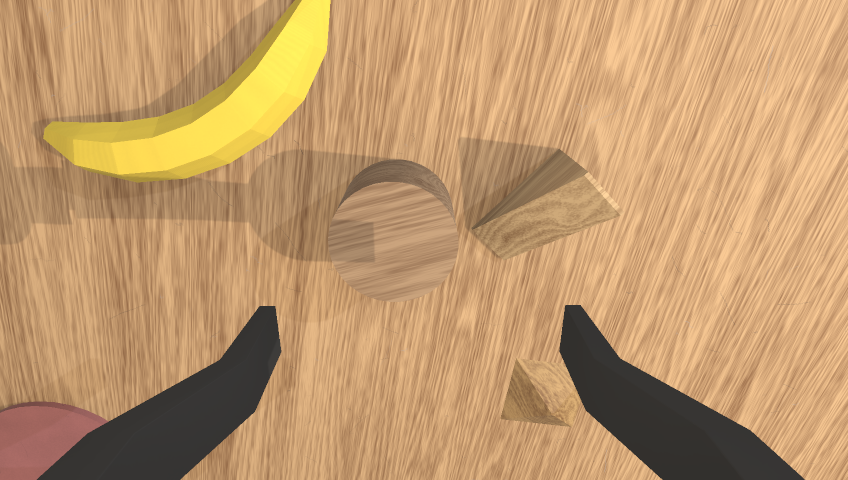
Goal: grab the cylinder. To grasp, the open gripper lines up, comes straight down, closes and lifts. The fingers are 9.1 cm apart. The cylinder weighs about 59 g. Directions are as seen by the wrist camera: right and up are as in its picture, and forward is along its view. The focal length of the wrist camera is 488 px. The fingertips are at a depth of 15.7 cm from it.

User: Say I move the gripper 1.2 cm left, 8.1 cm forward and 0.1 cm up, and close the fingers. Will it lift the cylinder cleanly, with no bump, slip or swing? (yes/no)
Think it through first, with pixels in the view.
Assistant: Open fingertips: (303, 297) and (490, 297)
Their height above the table: 2.5 cm
Way in: clear.
The fingers overlap it by 1.5 cm from their tips.
They only catch its edge, so the first finger pushes it aside.
Answer: no
